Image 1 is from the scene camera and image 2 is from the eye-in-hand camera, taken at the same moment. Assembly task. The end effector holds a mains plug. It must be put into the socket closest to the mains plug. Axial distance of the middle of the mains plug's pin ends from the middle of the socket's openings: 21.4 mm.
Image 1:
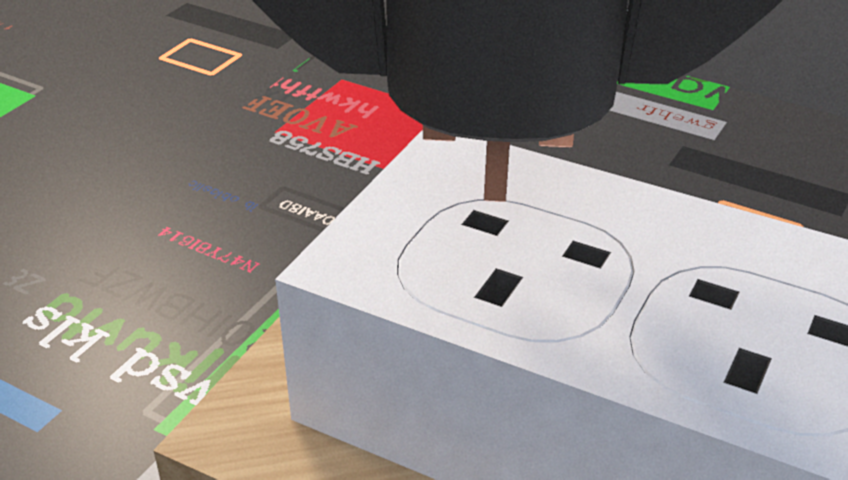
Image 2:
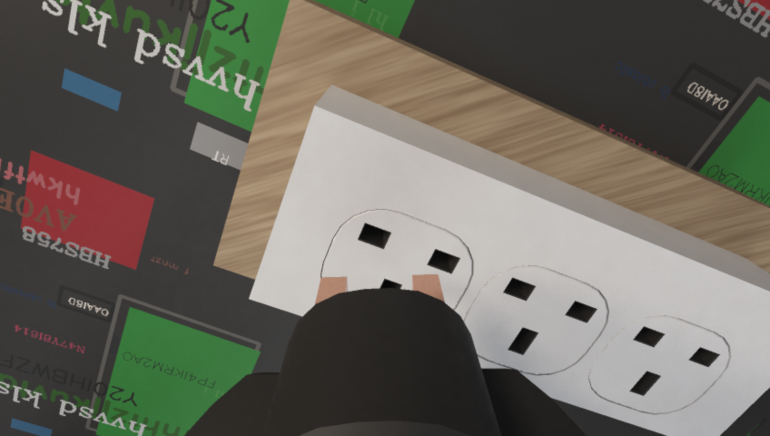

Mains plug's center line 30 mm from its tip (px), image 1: (505, 17)
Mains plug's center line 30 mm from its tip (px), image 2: (381, 408)
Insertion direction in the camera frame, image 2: [0.00, -0.41, 0.91]
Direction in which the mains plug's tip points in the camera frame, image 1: [-0.01, 0.79, 0.61]
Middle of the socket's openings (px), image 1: (515, 264)
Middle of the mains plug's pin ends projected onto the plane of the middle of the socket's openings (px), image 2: (381, 269)

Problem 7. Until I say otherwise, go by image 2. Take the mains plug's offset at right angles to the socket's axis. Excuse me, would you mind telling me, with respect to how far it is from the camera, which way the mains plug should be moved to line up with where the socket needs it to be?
Farther from the camera

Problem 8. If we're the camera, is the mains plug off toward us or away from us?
toward us
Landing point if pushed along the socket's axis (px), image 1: (492, 257)
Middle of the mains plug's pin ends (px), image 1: (496, 167)
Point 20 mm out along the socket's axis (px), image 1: (520, 180)

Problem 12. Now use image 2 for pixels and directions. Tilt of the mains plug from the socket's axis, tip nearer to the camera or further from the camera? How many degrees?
Further, 1 degree
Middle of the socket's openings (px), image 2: (396, 274)
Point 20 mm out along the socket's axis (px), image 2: (398, 316)

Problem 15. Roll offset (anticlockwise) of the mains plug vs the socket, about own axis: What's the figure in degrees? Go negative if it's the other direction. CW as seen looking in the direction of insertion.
24
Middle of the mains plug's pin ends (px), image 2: (380, 313)
